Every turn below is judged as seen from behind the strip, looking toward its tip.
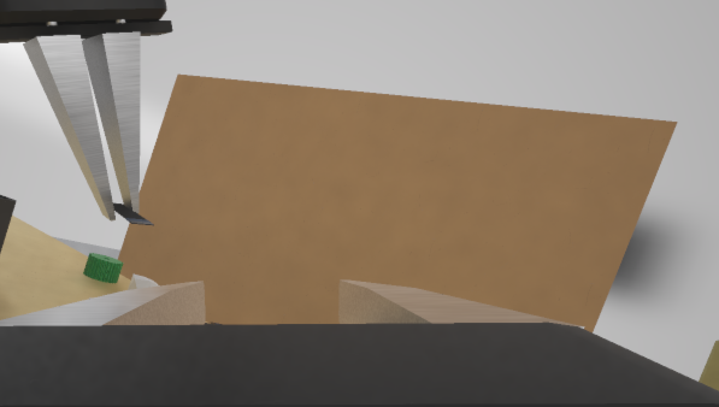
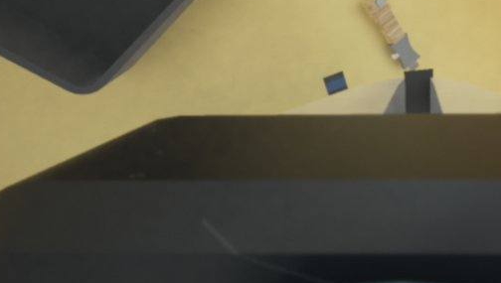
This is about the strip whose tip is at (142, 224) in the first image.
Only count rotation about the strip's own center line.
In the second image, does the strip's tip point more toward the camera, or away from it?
Away

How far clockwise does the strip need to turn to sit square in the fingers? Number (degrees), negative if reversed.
20

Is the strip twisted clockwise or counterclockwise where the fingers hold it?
Counterclockwise
